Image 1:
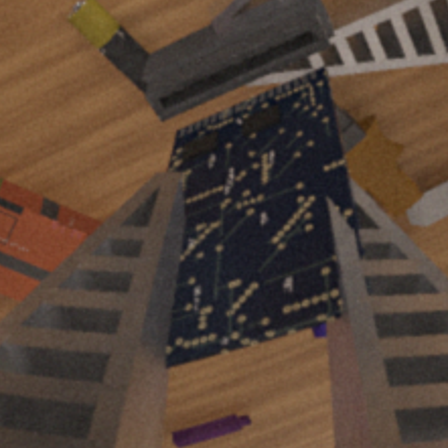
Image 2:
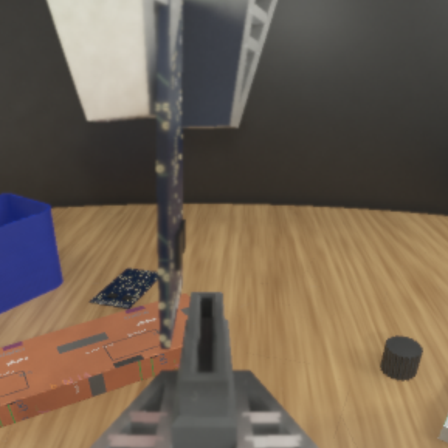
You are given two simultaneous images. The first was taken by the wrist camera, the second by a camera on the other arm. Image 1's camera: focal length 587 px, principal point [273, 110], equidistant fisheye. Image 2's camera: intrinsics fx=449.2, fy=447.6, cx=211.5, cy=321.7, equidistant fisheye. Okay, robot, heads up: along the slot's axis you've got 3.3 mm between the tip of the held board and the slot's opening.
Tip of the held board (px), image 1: [249, 101]
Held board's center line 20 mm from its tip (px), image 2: [172, 208]
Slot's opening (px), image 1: [235, 72]
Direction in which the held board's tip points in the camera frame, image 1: [-0.01, -0.50, 0.87]
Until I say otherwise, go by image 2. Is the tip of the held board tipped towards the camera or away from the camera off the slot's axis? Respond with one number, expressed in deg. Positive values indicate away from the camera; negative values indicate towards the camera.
-1.1
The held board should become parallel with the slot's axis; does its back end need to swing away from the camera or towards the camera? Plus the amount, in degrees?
1.1° towards
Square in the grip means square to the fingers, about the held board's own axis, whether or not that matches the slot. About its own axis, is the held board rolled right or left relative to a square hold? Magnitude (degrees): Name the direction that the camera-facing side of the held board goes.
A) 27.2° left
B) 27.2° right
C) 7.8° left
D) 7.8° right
B
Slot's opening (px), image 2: [205, 325]
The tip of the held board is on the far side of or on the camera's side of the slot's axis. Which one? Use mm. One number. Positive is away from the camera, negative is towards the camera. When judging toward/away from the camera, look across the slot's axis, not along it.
-0.1
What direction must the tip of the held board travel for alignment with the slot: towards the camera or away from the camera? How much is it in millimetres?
0.1 mm away
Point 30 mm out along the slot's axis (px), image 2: [204, 172]
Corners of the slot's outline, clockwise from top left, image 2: [200, 294], [212, 294], [213, 370], [195, 370]
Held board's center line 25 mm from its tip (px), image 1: [247, 167]
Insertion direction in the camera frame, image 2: [0.00, 0.93, 0.38]
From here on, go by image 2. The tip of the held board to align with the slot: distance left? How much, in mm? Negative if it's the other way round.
-6.2
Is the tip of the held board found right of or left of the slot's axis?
Left
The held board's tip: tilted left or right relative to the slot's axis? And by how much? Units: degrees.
0.8° left
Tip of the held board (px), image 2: [173, 310]
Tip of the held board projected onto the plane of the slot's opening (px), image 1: [249, 94]
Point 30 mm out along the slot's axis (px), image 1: [232, 148]
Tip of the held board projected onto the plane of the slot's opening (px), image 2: [174, 326]
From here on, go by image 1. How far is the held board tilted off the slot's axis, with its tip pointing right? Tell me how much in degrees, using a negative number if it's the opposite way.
+1.4
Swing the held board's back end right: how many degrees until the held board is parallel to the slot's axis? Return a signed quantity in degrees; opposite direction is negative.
+1.4
